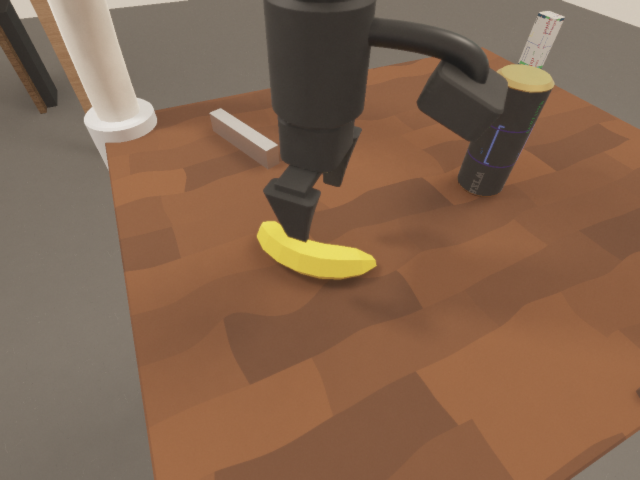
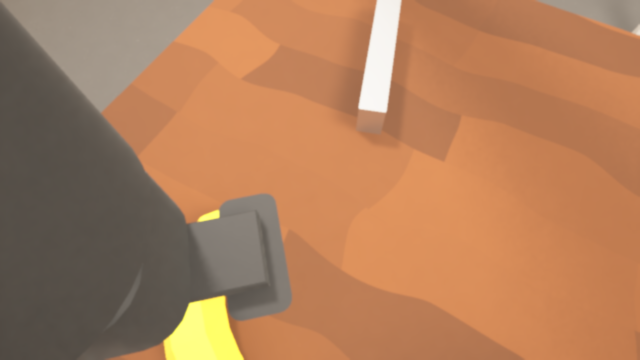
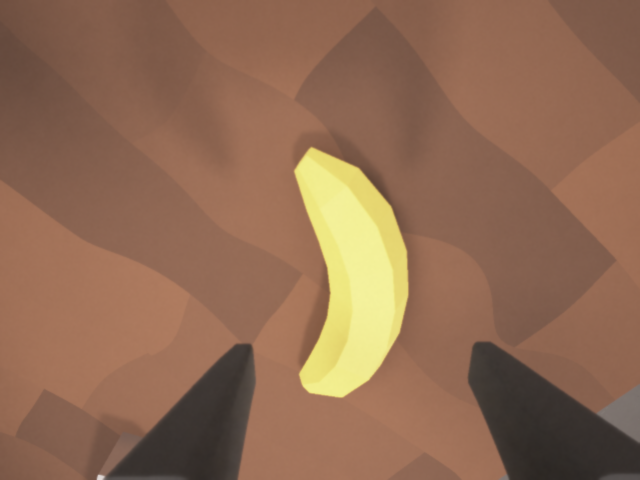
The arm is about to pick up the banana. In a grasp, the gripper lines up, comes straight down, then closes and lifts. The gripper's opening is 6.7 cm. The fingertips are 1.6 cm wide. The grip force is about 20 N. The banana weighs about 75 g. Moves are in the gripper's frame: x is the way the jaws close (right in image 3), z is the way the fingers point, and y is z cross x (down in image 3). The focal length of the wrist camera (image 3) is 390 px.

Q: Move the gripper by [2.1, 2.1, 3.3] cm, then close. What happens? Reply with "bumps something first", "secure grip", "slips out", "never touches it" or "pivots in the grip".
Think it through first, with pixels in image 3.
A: Open fingertips: [323, 352] and [487, 350]
Their height above the table: 3.9 cm
Way in: clear.
Between the pads: nothing. They close 0.9 cm short of it.
Answer: never touches it
